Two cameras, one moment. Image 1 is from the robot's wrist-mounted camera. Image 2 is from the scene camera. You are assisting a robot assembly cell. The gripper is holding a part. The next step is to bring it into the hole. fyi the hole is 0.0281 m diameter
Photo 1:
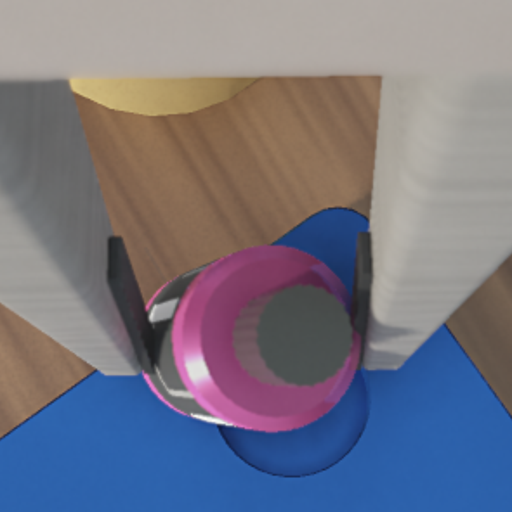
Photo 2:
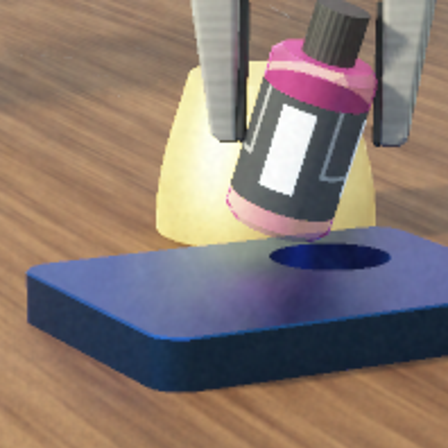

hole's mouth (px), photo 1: (291, 398)
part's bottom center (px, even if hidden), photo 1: (209, 345)
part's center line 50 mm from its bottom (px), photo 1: (297, 336)
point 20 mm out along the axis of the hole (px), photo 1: (290, 392)
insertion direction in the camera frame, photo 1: [-0.04, -0.01, 1.00]
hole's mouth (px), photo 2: (330, 256)
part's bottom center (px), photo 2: (275, 222)
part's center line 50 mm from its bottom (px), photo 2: (339, 20)
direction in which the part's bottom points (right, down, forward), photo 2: [-0.30, 0.86, 0.40]
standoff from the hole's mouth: 5.5 mm
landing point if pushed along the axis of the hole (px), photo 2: (275, 246)
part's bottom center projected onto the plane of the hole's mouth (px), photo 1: (212, 348)

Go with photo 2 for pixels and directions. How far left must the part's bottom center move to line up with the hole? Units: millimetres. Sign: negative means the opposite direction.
-12.8

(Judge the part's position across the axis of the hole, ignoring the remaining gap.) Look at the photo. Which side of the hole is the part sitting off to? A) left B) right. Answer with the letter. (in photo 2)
A

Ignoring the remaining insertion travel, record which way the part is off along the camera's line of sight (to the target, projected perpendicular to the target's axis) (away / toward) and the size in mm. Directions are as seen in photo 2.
Away, 10.2 mm

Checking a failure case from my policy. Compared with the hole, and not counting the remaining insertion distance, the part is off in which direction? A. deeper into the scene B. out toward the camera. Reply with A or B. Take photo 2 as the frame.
A

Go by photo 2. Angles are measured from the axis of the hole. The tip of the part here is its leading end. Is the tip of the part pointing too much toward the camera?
No

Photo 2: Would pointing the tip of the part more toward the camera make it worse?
No

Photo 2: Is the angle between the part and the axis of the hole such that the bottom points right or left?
left

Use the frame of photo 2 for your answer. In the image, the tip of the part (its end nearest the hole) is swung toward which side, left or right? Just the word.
left
